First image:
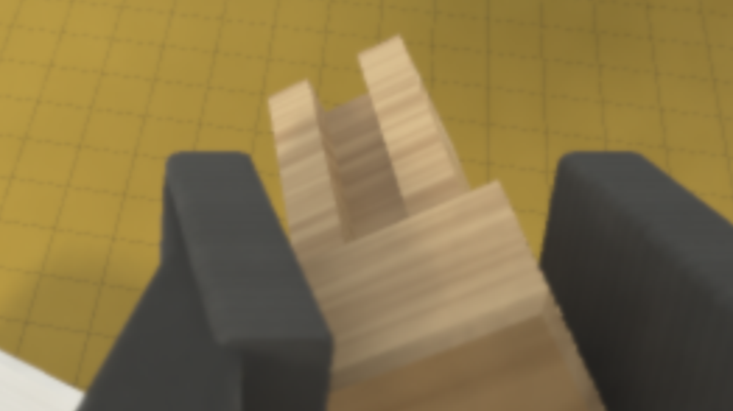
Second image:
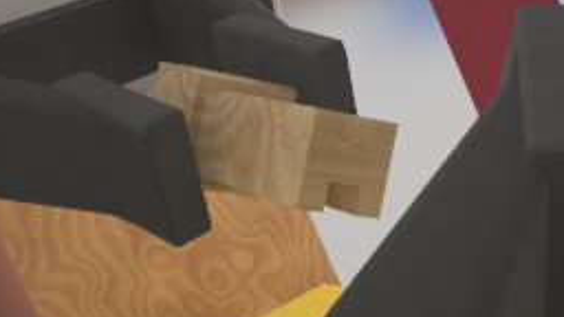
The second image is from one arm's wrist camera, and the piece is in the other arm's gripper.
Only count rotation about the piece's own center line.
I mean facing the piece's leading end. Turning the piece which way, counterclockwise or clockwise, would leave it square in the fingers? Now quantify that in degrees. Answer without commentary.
32 deg counterclockwise
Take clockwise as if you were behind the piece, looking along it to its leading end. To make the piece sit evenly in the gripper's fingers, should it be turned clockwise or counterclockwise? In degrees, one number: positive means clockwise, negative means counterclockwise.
32
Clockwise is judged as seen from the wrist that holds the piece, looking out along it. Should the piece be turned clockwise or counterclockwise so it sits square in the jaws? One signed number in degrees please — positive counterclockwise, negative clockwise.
-32
